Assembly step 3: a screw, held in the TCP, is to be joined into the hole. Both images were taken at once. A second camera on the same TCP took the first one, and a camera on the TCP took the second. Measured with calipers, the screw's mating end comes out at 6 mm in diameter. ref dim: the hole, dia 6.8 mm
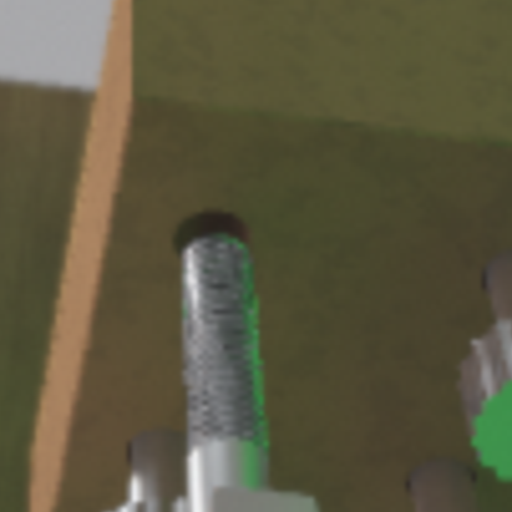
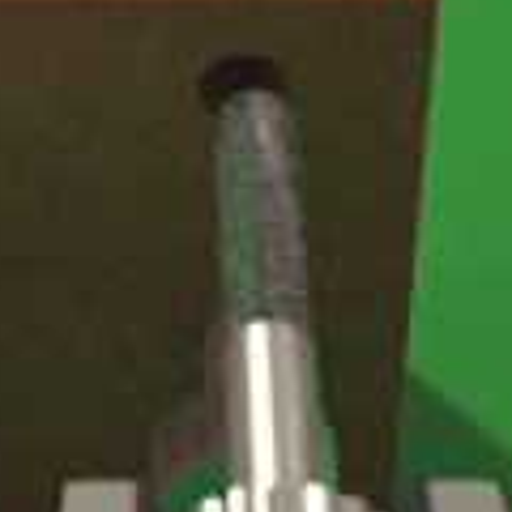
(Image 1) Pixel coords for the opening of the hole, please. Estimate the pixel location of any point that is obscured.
(212, 240)
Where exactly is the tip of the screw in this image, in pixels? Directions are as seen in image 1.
(216, 259)
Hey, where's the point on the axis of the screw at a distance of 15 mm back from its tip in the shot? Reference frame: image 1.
(224, 396)
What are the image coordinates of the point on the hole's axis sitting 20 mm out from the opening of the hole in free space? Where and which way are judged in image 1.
(223, 422)
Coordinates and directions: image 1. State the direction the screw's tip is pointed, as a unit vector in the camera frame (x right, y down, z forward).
[0.00, -0.53, 0.85]
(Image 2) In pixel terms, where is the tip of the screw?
(255, 118)
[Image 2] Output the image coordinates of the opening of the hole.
(242, 88)
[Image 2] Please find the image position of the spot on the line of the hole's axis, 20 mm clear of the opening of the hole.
(253, 296)
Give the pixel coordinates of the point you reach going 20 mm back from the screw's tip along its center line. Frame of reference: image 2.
(268, 334)
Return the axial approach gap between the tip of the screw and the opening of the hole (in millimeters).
3
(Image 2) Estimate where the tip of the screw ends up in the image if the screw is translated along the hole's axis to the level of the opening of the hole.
(254, 88)
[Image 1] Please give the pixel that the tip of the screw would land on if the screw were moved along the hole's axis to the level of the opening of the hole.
(214, 233)
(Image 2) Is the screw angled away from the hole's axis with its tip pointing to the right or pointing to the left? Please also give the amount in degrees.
0 degrees
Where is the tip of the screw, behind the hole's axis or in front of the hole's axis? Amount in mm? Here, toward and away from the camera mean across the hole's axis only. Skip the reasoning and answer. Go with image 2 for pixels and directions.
0 mm
